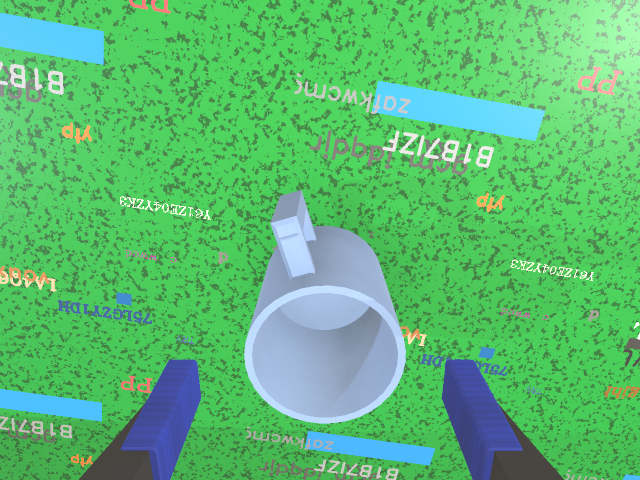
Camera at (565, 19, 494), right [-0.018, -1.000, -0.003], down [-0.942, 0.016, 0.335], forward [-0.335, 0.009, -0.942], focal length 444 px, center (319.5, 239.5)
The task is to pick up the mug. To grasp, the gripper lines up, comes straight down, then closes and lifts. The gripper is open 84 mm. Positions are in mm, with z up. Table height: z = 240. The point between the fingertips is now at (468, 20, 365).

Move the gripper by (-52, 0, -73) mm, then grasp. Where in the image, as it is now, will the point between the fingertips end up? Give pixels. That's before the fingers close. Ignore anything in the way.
(323, 376)

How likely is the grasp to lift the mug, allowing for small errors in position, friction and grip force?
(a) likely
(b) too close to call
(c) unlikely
c
